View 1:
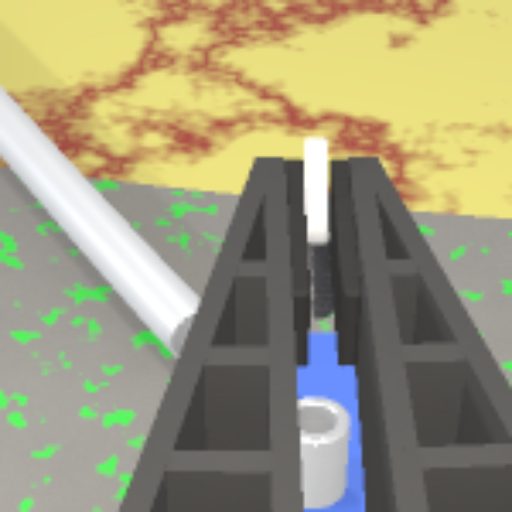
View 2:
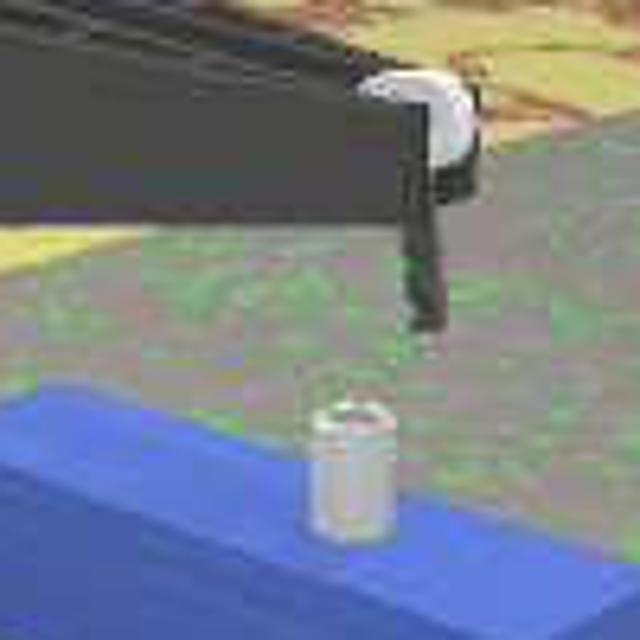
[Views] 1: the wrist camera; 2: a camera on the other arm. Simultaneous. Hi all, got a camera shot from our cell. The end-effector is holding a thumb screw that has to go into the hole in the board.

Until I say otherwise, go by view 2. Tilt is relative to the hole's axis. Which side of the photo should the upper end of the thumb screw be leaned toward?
The right.

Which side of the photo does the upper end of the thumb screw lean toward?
The left.

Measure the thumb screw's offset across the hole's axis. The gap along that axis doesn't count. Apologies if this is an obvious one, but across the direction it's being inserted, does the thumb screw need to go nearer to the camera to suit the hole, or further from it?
further

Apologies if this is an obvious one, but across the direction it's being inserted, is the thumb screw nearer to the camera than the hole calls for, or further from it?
nearer

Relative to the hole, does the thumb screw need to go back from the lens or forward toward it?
Back from the lens, 5 mm.

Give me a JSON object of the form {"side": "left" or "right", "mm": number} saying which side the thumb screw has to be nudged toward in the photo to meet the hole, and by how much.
{"side": "left", "mm": 7}

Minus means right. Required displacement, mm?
7 mm

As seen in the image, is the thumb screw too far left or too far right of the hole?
Too far right

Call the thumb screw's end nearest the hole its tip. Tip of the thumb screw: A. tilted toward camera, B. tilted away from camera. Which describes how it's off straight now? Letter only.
A
